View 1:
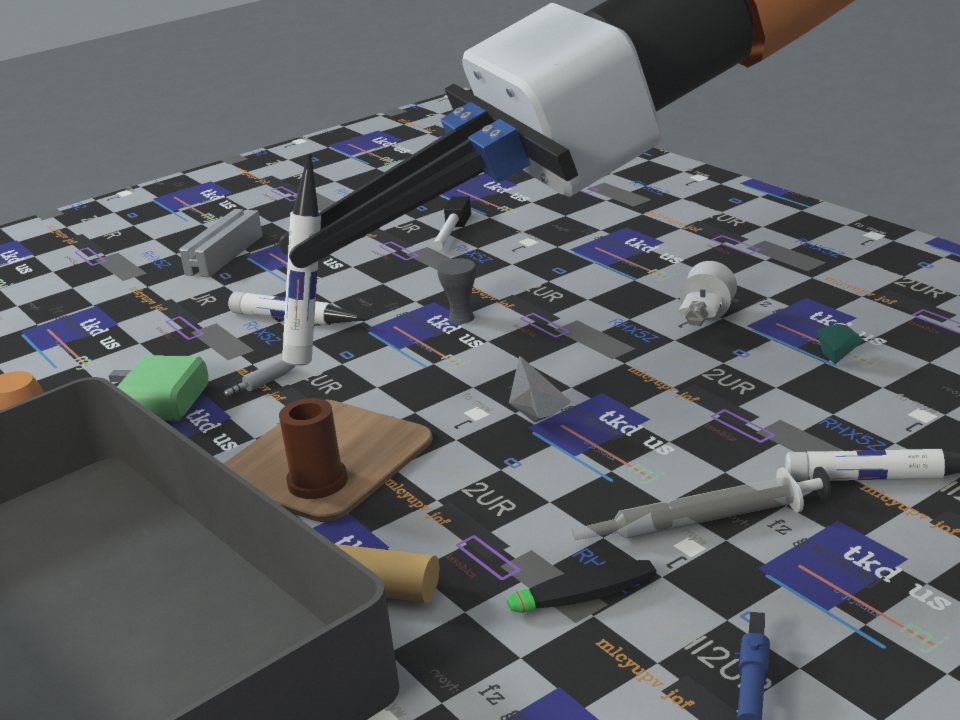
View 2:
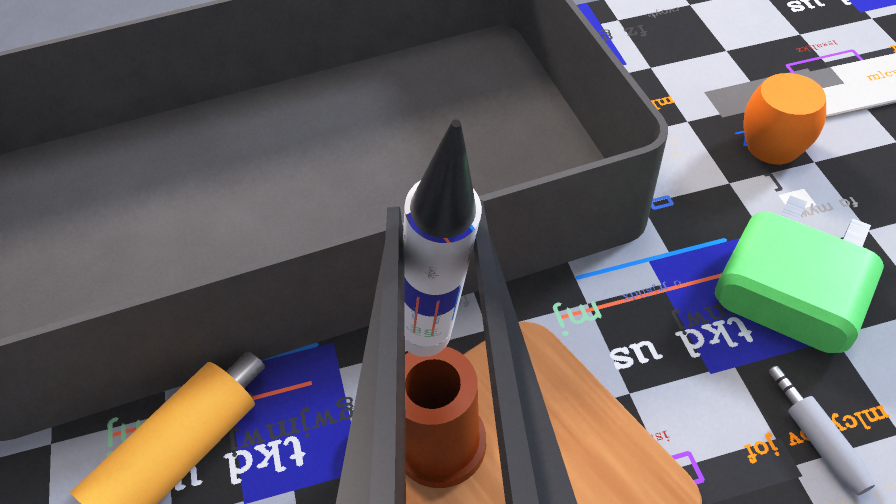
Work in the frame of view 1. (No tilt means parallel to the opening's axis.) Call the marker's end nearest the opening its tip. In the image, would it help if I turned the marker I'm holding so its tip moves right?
Yes
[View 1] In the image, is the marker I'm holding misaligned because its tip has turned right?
No
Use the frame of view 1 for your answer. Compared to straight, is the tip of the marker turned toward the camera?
Yes
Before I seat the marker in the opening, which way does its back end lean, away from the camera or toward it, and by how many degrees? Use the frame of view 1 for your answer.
Away from the camera, by 9 degrees.
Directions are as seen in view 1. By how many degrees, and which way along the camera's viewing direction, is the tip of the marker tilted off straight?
9° toward the camera
